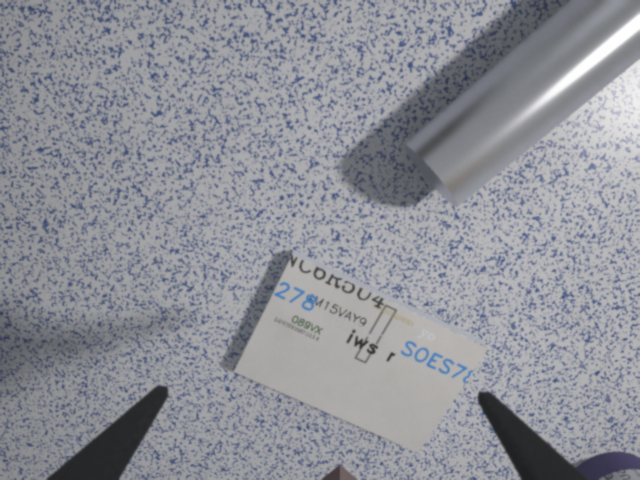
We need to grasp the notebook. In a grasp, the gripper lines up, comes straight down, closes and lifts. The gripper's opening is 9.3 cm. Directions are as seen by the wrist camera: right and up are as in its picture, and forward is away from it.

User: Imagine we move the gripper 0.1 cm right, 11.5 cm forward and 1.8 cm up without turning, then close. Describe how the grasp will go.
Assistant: It slips out as the fingers close.

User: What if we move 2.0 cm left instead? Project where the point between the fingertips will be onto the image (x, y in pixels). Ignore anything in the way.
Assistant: (255, 394)

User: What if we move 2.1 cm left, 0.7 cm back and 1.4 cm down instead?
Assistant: (247, 452)

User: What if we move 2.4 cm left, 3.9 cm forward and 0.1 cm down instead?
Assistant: (260, 360)
